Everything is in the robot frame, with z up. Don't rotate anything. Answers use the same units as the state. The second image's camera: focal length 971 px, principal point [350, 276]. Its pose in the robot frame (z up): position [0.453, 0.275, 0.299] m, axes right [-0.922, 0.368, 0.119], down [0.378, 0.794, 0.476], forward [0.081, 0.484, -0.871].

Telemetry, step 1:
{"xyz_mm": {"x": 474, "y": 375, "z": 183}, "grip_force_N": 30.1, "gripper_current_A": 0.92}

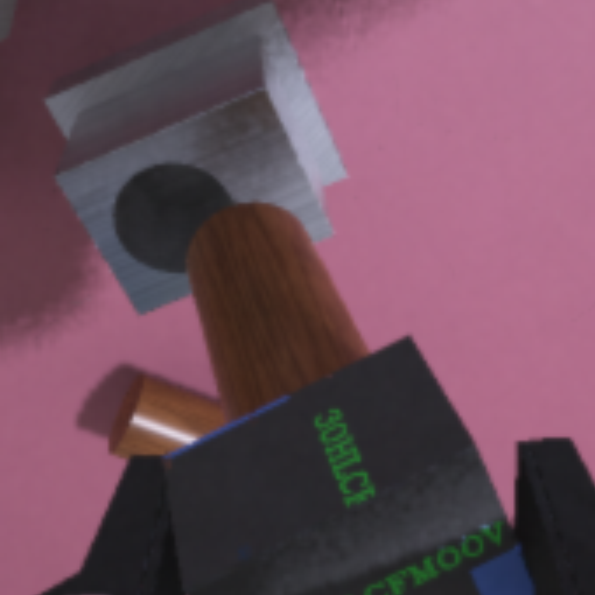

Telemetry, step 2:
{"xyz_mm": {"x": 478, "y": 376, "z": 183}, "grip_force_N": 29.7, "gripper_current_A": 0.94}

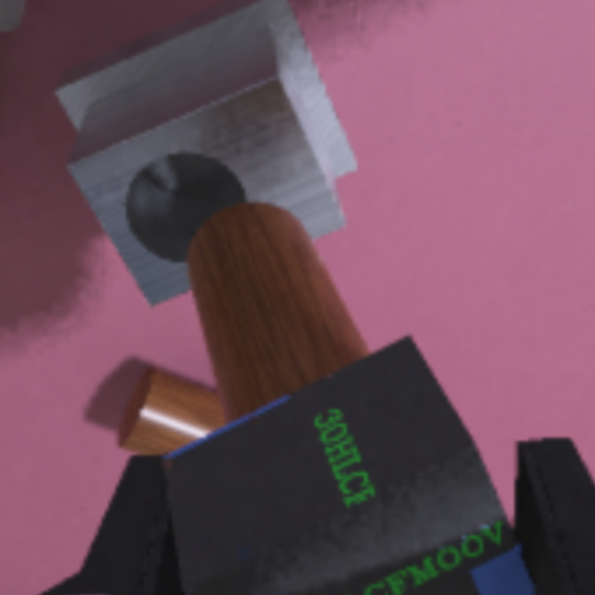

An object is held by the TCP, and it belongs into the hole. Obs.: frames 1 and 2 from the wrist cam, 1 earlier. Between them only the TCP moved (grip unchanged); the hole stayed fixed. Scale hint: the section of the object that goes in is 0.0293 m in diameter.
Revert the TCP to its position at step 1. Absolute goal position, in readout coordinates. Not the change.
{"x": 474, "y": 375, "z": 183}
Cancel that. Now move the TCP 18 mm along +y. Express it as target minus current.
{"x": 0, "y": 18, "z": 0}
